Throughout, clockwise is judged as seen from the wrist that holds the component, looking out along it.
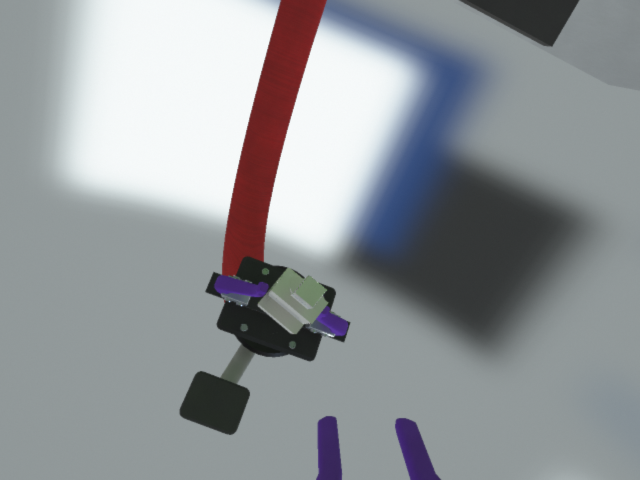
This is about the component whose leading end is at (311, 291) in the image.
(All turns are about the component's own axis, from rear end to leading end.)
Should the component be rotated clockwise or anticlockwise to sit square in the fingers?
clockwise
